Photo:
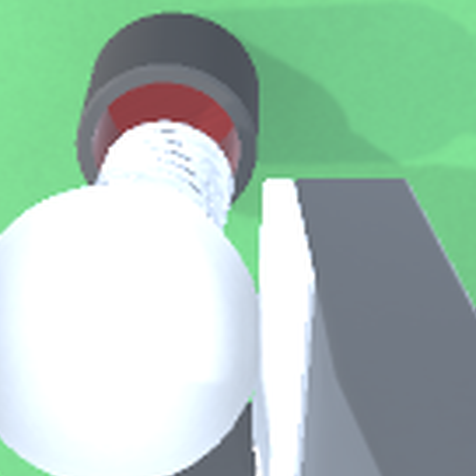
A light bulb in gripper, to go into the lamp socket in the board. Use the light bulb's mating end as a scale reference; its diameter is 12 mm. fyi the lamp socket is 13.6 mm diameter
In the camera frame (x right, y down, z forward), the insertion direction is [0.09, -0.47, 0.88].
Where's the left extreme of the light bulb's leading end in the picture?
[106, 166]
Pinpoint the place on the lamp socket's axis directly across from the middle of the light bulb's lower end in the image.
[162, 174]
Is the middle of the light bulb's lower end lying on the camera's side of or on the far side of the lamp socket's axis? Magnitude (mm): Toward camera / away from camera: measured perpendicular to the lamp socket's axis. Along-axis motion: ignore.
far side, 0.3 mm
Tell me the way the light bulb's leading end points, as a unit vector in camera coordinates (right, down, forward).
[0.20, -0.47, 0.86]
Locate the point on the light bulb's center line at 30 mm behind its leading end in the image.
[100, 365]
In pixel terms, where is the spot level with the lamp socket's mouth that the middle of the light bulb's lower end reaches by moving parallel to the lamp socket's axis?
[172, 153]
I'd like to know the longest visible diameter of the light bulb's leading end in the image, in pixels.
129 px
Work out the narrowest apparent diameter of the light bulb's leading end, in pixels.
112 px
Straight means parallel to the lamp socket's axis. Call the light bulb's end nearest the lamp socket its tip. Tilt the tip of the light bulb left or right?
Left
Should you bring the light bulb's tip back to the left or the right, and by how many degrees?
The left, 6°
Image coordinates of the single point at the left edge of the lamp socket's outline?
[93, 139]
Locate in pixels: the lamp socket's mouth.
[166, 149]
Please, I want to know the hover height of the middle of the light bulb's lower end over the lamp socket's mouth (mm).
4.9 mm
